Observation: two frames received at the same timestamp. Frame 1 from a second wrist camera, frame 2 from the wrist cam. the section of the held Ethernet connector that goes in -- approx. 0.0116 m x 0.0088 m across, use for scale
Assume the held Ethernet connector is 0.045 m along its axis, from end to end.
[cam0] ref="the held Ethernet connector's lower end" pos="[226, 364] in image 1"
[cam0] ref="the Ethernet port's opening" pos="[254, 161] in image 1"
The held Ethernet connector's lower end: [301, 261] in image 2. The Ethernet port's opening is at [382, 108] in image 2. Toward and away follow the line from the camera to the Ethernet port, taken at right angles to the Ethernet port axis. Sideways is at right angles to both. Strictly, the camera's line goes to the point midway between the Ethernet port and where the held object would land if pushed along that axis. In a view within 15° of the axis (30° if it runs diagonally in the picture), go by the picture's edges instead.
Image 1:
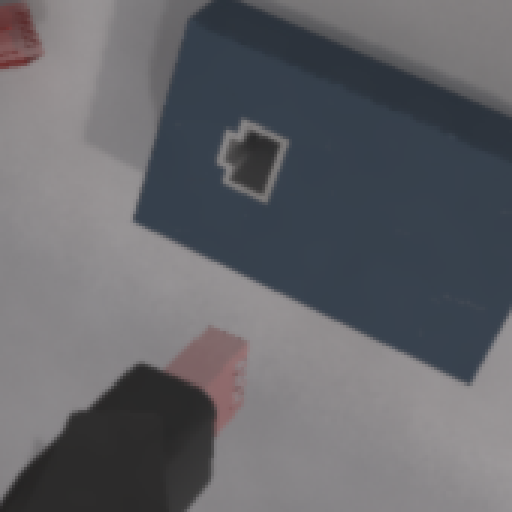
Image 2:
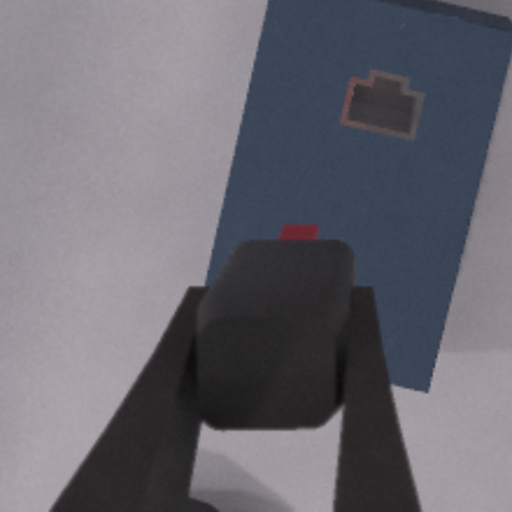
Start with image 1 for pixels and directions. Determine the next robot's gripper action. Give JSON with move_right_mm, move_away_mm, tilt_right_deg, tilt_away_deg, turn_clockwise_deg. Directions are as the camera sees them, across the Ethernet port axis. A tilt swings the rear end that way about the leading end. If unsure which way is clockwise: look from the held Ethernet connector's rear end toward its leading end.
{"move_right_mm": -15.4, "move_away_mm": -4.1, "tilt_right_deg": 8, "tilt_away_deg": -2, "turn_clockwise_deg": 13}
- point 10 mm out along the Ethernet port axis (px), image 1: [234, 186]
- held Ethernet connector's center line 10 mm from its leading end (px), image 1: [191, 402]
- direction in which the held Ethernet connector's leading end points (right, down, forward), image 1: [0.48, -0.32, 0.82]
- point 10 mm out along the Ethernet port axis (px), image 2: [380, 122]
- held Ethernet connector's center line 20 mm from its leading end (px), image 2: [288, 302]
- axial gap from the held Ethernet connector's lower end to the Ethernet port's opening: 42 mm
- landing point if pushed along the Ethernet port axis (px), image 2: [327, 171]
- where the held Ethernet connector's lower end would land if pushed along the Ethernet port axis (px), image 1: [312, 225]
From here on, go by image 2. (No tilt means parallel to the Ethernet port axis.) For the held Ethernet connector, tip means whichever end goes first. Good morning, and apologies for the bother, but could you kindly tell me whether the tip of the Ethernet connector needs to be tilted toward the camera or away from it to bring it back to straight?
Toward
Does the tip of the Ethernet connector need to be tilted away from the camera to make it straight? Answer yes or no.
no
